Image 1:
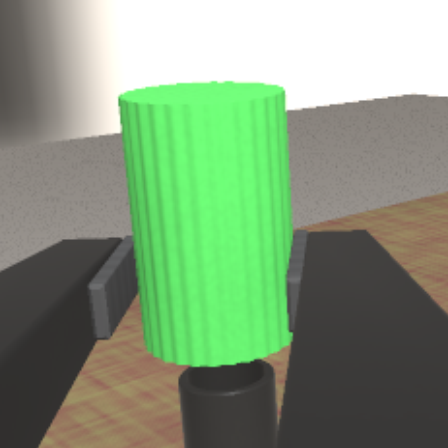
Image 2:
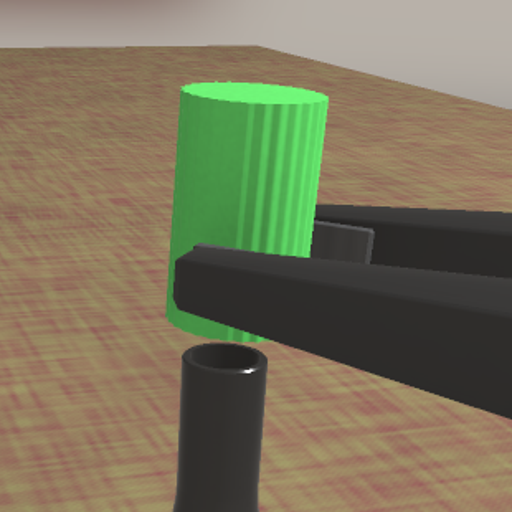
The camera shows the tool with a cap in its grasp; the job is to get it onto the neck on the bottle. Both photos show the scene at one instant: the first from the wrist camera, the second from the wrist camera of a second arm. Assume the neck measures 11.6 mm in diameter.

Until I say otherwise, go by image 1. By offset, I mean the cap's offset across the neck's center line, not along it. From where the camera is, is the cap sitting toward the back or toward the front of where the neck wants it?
front
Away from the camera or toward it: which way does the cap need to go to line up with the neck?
away
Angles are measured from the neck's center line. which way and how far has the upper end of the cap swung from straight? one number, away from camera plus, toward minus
-2°
